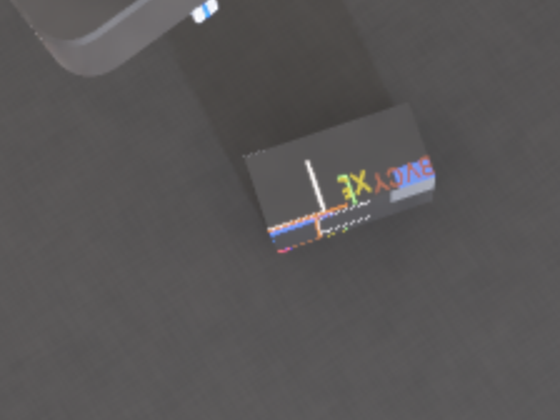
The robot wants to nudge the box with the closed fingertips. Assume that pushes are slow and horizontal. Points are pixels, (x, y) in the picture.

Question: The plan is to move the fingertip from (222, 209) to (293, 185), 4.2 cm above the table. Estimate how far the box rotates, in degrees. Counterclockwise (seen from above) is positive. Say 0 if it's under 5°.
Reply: 0
